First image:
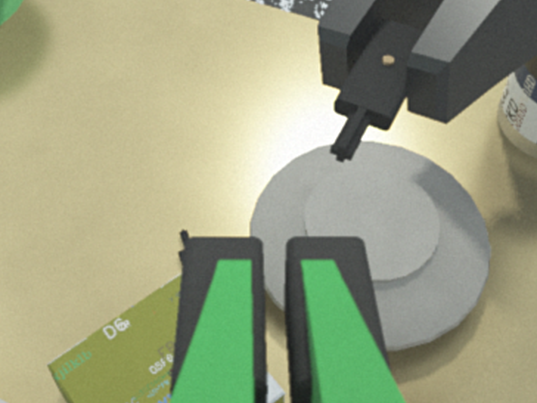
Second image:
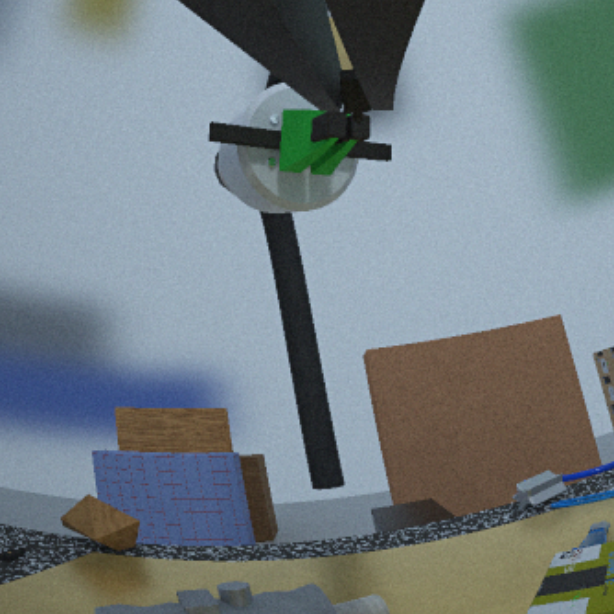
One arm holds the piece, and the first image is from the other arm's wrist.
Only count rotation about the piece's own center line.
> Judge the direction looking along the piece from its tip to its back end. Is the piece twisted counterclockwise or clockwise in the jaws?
clockwise

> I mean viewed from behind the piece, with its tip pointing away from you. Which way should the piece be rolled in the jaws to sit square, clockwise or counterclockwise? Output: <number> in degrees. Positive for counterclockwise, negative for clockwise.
-10.5

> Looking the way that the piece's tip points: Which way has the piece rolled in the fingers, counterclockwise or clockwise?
counterclockwise
